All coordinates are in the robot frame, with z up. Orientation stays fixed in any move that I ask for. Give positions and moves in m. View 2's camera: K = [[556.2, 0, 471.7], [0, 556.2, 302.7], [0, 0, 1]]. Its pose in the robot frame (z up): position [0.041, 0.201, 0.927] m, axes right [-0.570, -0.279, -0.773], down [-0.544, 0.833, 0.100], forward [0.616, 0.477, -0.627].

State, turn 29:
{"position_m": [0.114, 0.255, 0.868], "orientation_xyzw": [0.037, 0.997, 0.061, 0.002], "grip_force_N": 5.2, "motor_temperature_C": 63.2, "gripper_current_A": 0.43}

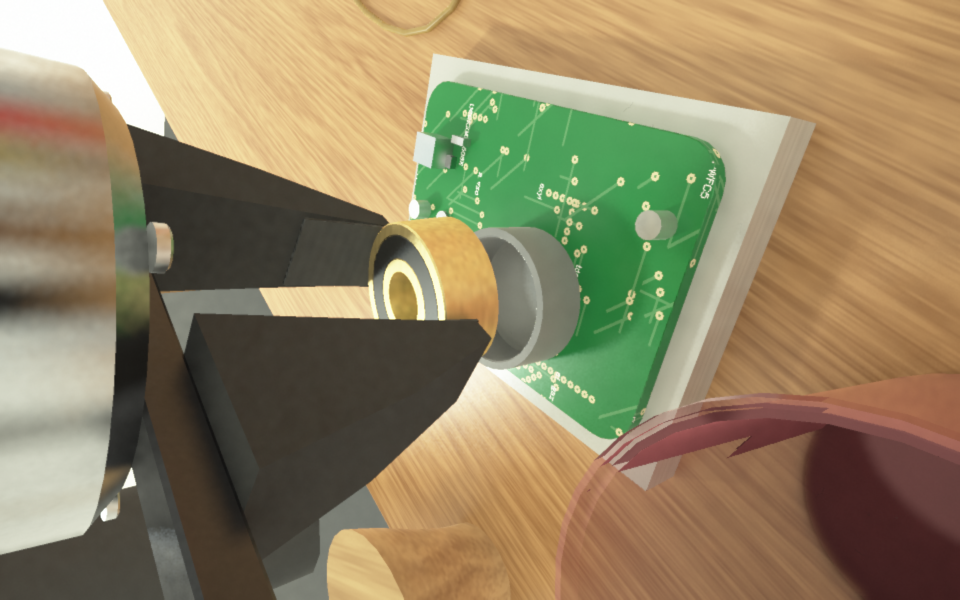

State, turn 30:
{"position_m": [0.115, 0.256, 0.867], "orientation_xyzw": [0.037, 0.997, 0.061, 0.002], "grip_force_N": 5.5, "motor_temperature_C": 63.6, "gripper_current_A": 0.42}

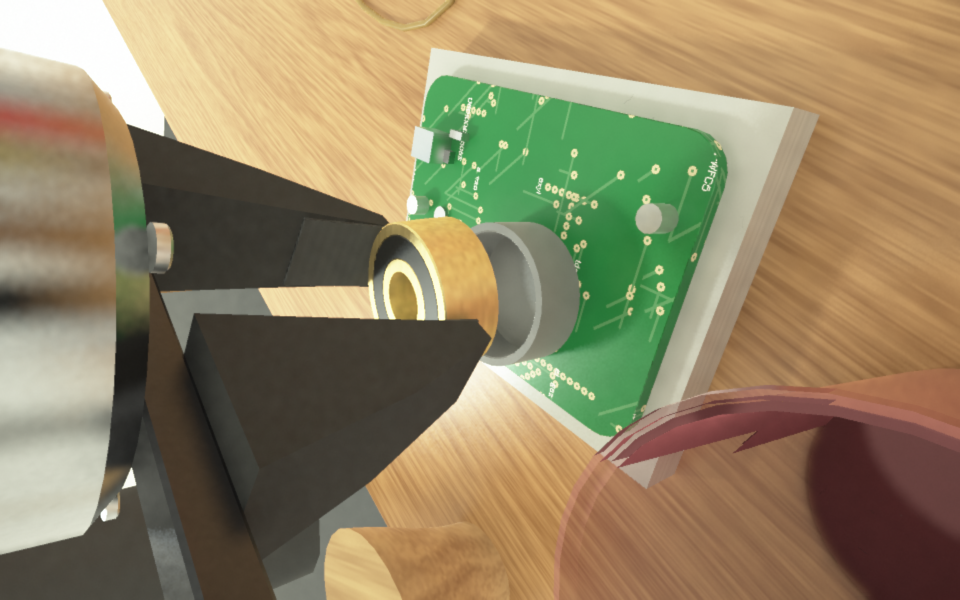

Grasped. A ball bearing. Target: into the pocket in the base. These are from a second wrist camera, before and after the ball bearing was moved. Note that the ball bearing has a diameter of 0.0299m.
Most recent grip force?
5.5 N
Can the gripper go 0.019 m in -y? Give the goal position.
[0.115, 0.237, 0.867]
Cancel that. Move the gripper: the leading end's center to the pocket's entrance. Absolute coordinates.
[0.122, 0.264, 0.848]
